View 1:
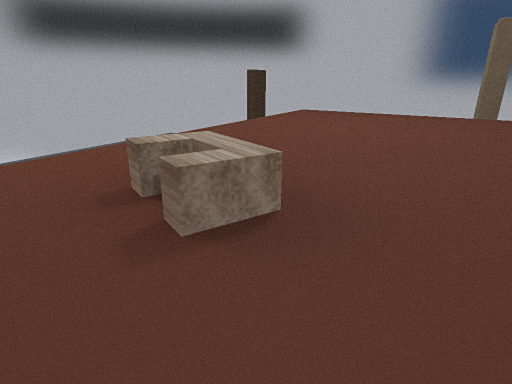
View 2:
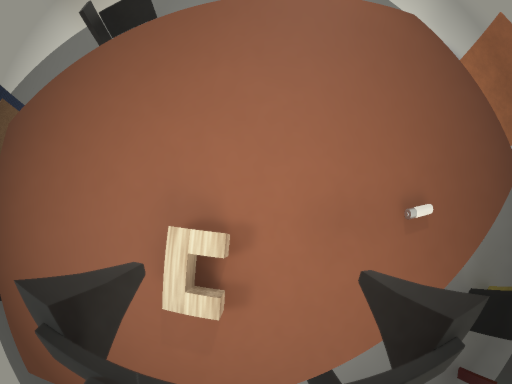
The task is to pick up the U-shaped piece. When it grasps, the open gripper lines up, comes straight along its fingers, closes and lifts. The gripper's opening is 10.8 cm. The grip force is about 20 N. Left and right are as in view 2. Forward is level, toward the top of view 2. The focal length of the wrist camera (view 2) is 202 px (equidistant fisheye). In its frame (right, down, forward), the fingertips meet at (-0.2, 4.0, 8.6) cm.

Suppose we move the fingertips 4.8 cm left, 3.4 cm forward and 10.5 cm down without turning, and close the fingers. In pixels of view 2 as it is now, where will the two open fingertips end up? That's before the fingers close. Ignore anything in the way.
(156, 221) and (258, 227)

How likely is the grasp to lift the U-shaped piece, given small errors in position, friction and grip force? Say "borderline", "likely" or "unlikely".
likely
